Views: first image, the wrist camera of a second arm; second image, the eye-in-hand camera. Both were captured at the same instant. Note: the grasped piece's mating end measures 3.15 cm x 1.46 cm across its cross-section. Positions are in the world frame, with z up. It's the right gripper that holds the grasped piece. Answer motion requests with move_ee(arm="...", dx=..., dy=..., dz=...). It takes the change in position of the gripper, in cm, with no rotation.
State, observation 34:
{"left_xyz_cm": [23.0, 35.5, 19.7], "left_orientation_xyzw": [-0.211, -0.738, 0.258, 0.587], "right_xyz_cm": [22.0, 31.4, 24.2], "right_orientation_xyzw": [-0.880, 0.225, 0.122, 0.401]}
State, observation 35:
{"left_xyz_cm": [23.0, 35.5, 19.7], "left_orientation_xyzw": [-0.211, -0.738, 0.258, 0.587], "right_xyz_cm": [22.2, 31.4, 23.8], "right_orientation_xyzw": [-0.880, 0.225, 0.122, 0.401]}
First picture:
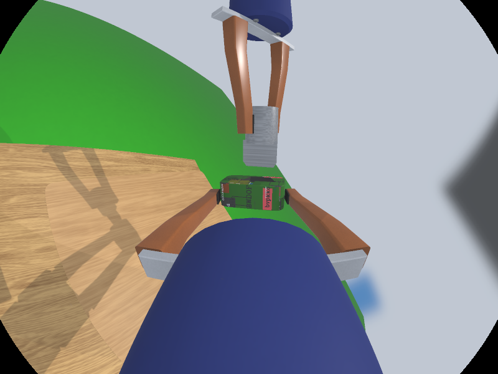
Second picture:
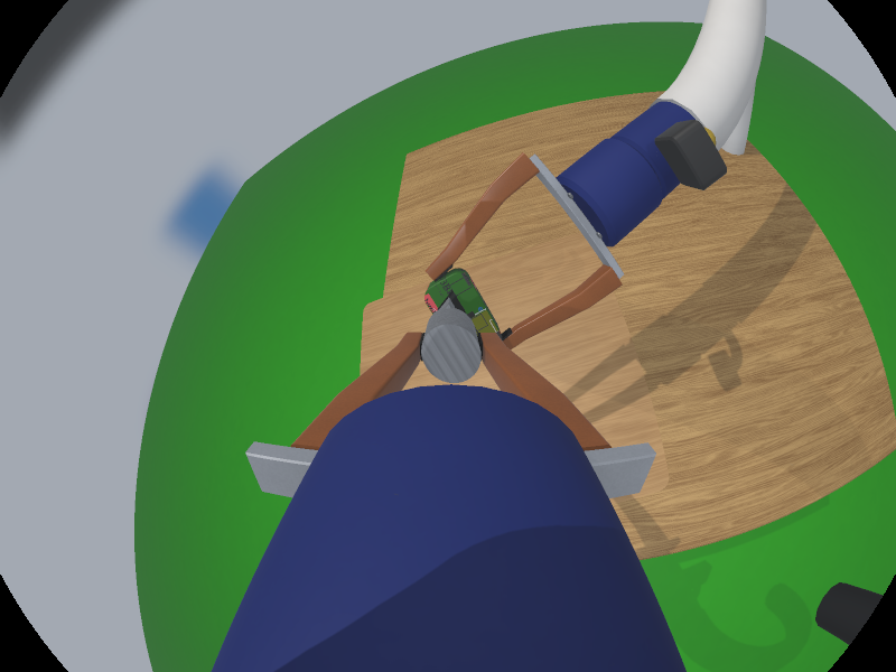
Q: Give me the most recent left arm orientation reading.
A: [-0.211, -0.738, 0.258, 0.587]
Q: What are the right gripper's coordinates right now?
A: [22.2, 31.4, 23.8]
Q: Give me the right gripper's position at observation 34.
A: [22.0, 31.4, 24.2]
